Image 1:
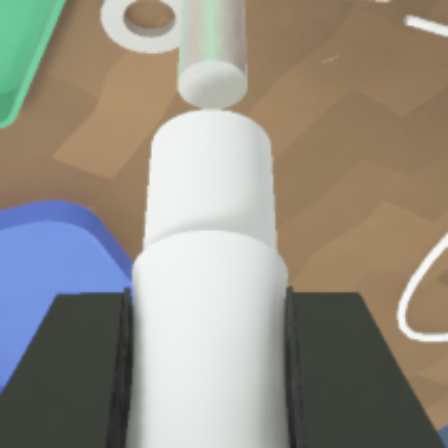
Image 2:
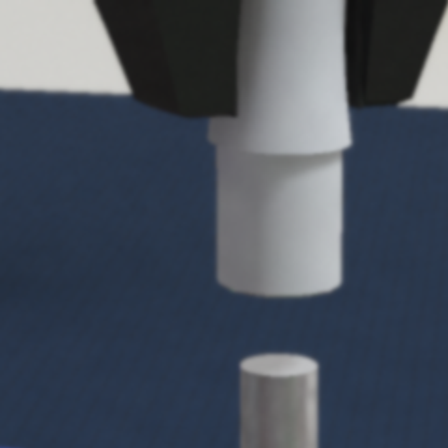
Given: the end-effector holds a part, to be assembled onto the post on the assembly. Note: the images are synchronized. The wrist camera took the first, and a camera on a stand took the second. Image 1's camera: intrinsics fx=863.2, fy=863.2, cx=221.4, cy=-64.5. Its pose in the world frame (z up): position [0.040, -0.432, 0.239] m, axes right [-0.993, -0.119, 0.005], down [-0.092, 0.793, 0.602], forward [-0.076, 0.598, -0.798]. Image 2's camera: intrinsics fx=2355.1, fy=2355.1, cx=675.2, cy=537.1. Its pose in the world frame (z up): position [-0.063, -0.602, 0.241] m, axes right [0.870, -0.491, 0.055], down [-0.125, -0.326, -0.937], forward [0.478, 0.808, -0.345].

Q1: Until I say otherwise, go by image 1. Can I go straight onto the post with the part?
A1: Yes. It's lined up and straight, so guide it straight on.
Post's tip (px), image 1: (212, 85)
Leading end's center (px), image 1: (211, 147)
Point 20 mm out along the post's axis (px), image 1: (212, 222)
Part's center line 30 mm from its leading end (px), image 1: (208, 415)
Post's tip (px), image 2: (278, 365)
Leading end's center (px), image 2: (279, 282)
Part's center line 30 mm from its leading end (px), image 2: (279, 18)
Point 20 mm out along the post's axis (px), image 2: (278, 195)
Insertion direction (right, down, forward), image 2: [-0.05, 0.94, 0.34]
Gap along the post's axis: 9.9 mm
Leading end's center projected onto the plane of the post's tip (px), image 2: (279, 365)
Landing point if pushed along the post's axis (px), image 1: (211, 85)
